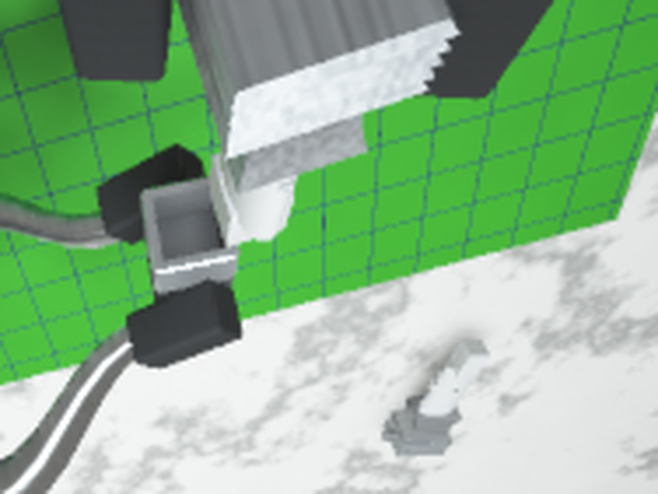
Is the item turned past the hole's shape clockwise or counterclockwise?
counterclockwise

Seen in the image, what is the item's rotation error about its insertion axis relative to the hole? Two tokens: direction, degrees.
anticlockwise 7

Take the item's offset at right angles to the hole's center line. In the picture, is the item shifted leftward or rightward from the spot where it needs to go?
It's shifted rightward.

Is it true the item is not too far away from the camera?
No
